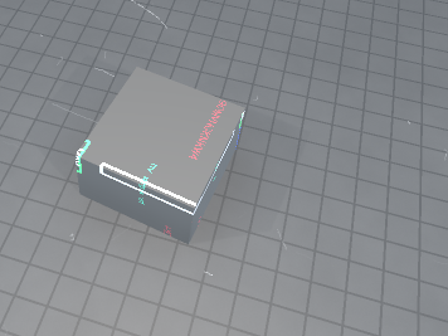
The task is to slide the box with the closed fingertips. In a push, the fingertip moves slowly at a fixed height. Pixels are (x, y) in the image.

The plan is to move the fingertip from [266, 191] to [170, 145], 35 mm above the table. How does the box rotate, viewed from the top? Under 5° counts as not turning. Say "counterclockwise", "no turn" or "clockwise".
no turn

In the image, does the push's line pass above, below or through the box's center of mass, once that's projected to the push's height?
Through it

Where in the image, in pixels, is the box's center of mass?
[161, 151]

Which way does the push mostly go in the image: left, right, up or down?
left
